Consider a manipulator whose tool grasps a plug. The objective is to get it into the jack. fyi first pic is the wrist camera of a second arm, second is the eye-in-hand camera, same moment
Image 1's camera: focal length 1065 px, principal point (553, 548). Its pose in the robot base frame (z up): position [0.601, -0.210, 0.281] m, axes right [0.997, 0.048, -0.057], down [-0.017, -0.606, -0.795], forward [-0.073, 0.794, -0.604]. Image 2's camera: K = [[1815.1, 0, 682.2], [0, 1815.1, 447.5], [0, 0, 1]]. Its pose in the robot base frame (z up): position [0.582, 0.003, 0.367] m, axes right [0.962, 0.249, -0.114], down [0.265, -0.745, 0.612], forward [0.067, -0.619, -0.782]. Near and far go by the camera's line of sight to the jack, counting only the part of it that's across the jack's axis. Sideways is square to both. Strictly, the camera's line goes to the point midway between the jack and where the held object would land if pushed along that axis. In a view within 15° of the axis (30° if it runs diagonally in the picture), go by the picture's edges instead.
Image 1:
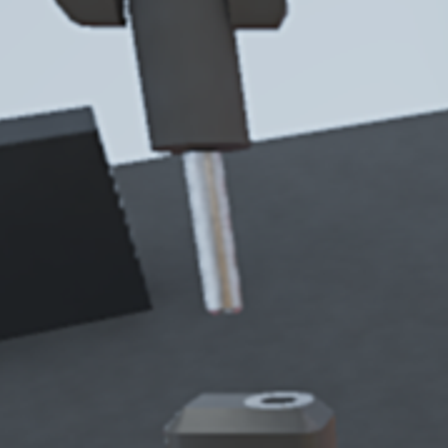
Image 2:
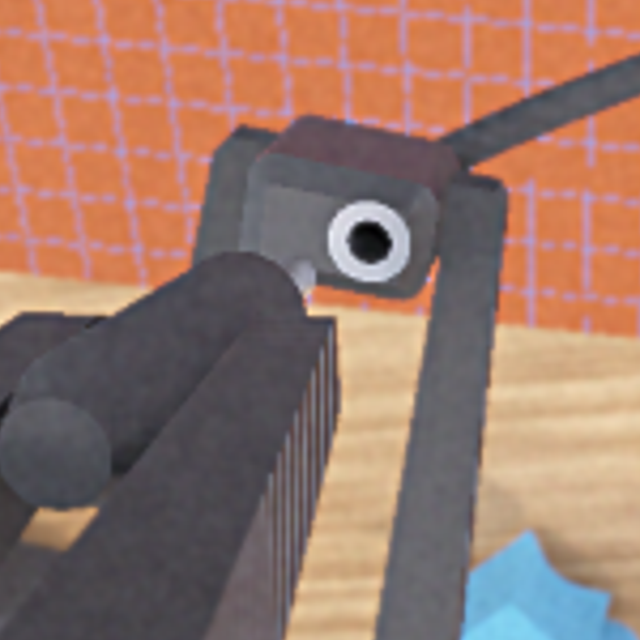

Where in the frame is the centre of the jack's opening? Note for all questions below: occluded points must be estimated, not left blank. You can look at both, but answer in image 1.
(278, 400)
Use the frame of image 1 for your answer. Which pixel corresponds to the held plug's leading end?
(225, 313)
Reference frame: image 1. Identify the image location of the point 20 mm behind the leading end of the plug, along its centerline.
(198, 129)
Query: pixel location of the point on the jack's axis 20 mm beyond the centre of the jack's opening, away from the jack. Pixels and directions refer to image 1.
(262, 228)
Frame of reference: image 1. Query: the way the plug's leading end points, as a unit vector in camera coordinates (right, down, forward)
[0.07, 0.96, 0.26]
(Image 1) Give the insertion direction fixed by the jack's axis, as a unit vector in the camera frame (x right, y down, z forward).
[0.00, 0.94, 0.35]
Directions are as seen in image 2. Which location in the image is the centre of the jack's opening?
(369, 242)
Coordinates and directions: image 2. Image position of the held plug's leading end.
(296, 276)
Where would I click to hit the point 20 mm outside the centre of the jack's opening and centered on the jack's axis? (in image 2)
(333, 305)
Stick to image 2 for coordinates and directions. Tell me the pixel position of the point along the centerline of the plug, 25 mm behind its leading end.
(216, 335)
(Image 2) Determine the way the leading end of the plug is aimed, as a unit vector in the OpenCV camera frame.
[0.05, -0.28, 0.96]
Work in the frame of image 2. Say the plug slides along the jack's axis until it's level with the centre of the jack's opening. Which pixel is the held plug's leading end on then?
(317, 244)
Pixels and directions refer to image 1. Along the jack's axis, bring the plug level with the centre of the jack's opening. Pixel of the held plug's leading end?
(235, 402)
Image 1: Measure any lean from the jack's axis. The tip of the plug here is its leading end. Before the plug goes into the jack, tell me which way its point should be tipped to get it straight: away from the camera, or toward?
Away
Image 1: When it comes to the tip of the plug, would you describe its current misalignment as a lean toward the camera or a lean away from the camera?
Toward
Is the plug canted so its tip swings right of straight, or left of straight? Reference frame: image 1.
Right
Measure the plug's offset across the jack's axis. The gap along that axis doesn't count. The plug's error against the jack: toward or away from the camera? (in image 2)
Away
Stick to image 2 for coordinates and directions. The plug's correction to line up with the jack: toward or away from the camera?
Toward
